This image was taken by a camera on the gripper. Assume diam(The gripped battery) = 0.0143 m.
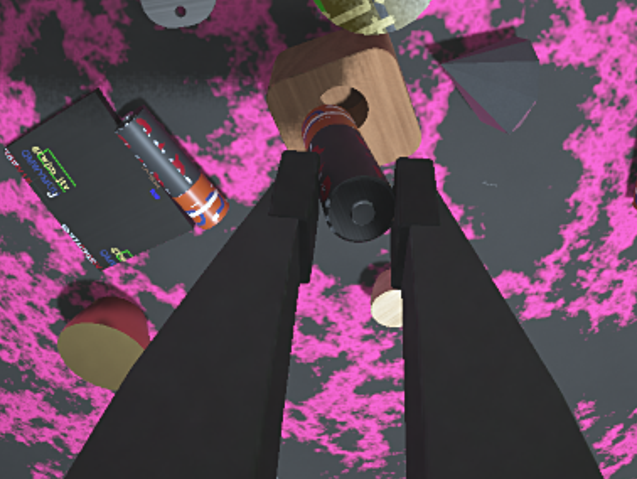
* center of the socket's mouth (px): (342, 110)
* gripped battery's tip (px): (327, 129)
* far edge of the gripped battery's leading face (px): (329, 154)
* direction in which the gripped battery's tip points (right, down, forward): [-0.22, -0.32, 0.92]
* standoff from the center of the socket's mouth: 21.2 mm
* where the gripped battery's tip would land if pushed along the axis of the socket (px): (328, 97)
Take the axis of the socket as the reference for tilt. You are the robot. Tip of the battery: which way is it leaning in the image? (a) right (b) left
b
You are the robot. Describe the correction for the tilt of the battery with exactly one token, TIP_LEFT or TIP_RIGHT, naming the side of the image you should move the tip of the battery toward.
TIP_RIGHT
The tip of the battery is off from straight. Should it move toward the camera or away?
toward
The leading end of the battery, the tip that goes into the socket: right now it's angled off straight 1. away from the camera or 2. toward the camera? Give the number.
1
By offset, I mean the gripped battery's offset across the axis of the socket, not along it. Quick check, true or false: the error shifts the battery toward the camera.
True
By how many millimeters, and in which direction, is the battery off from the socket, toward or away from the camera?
4.2 mm toward the camera
